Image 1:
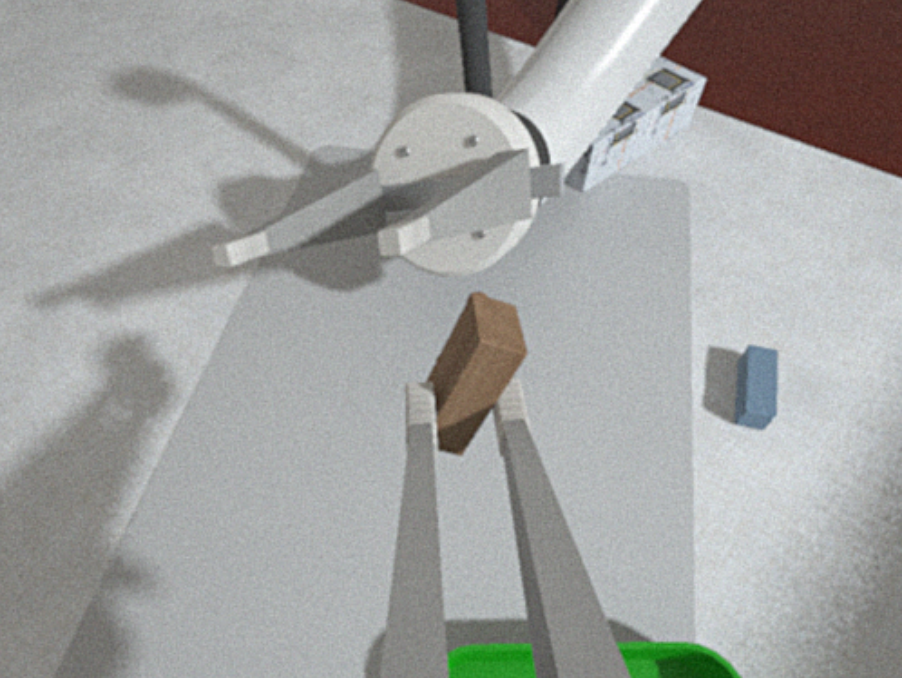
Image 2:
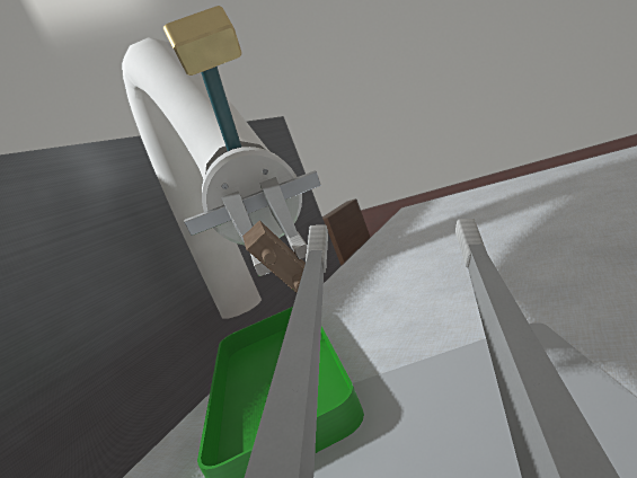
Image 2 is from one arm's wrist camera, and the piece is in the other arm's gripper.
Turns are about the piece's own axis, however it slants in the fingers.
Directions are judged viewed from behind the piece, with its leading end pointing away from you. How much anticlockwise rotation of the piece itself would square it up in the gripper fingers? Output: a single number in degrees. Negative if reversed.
23
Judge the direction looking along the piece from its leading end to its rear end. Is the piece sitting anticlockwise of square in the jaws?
yes
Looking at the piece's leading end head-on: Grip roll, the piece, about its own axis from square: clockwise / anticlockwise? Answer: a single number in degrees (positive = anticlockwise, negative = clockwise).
23
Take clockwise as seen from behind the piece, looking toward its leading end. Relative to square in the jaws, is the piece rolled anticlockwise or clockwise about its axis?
clockwise
